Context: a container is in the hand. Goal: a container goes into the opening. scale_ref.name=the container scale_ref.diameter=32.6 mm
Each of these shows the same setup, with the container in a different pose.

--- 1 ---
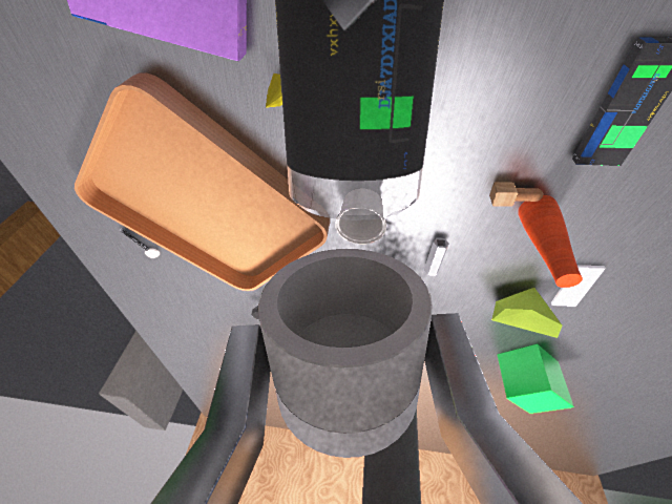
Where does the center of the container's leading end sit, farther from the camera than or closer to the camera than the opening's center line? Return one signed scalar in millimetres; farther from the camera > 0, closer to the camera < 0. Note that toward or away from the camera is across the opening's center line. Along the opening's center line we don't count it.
2.2
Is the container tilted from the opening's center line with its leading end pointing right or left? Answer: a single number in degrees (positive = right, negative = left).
-1.9
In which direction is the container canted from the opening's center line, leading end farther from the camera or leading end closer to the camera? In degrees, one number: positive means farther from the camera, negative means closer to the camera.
-4.7
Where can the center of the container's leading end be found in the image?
(353,198)

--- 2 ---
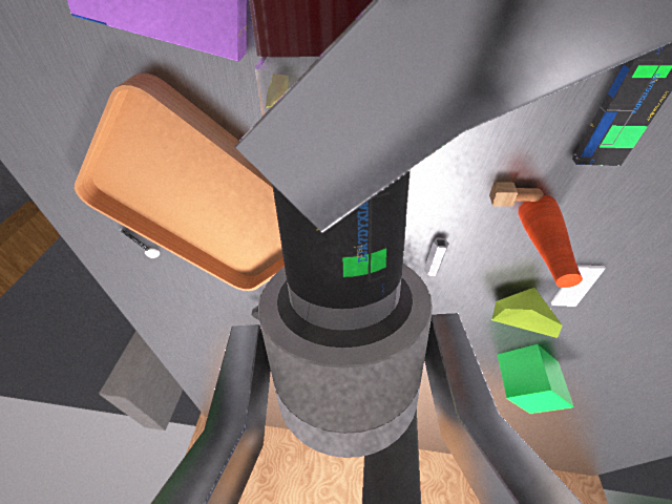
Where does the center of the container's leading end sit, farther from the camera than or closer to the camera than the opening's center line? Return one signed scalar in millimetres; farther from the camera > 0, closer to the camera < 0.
0.0
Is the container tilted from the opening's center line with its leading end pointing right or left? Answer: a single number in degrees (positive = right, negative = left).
0.0
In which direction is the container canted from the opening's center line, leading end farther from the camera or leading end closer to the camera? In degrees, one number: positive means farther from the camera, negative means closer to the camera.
0.0
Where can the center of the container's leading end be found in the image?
(344,294)
